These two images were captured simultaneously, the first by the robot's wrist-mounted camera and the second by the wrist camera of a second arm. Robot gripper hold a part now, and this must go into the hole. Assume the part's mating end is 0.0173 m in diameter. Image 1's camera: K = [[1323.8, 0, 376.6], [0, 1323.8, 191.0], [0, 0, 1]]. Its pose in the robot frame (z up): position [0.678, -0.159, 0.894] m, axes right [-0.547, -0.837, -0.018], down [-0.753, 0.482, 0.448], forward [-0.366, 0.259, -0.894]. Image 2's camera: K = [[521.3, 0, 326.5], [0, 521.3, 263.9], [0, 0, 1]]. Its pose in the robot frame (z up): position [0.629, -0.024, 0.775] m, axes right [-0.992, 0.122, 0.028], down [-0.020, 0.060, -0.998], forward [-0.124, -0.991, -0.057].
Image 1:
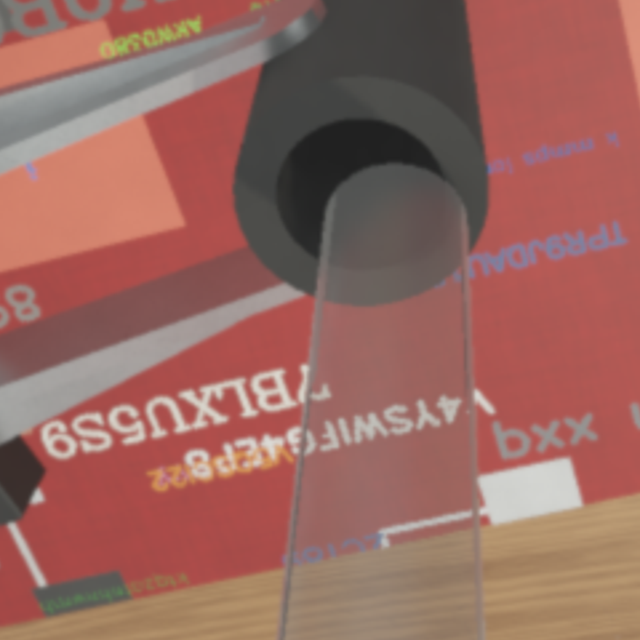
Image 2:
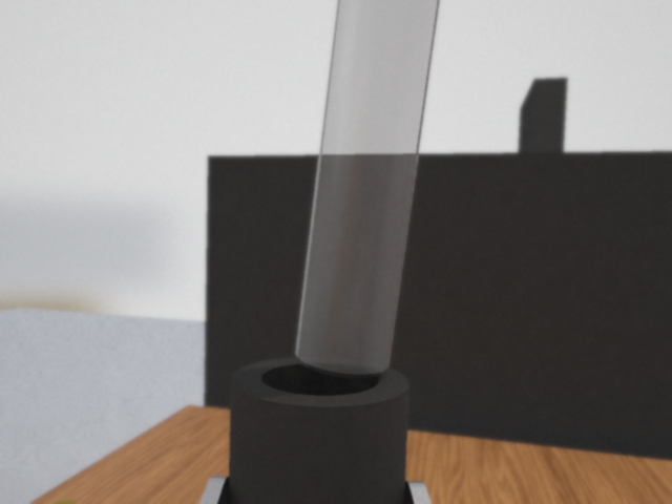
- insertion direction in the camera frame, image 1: [0.02, -0.45, 0.89]
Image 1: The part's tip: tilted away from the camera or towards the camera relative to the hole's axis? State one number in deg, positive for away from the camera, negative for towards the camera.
-6
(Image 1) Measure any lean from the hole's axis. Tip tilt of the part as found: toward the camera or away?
As found, the tip is tilted 6° toward the camera.
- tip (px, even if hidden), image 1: [396, 220]
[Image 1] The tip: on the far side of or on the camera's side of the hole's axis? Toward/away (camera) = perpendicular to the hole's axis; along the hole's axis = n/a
far side
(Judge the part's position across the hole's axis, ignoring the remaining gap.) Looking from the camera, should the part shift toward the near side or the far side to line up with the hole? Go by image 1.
Near side
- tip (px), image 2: [341, 363]
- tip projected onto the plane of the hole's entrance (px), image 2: [341, 373]
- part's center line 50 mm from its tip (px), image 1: [384, 530]
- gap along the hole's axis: 2.0 mm
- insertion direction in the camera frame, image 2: [-0.03, 1.00, 0.06]
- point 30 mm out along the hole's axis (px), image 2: [324, 210]
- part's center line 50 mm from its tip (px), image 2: [377, 86]
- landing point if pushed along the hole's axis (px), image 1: [396, 212]
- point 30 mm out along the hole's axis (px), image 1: [352, 328]
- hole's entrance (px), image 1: [361, 196]
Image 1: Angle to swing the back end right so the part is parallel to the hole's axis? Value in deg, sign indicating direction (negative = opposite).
1
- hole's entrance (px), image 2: [320, 377]
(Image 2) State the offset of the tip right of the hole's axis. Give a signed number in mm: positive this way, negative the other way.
3.8
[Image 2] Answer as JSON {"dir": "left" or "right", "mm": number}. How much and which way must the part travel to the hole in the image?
{"dir": "left", "mm": 3.8}
